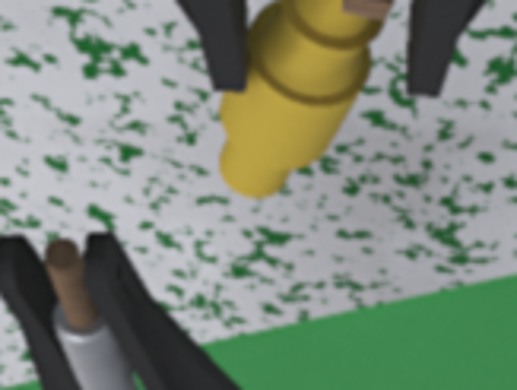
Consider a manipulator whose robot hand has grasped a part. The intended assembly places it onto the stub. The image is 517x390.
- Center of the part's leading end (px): (252, 167)
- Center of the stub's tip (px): (61, 253)
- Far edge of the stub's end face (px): (58, 237)
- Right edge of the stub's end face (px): (79, 249)
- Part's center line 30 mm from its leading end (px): (311, 47)
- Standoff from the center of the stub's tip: 29.9 mm
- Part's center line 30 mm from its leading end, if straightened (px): (243, 36)
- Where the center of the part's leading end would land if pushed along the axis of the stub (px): (259, 265)

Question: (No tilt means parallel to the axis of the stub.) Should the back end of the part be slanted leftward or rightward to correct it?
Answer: It should be slanted leftward.

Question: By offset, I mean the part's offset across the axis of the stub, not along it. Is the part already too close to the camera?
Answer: Yes

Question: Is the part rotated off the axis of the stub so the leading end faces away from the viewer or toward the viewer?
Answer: Away

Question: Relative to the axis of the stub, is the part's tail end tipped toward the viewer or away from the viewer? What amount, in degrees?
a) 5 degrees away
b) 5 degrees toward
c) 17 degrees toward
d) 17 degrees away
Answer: b
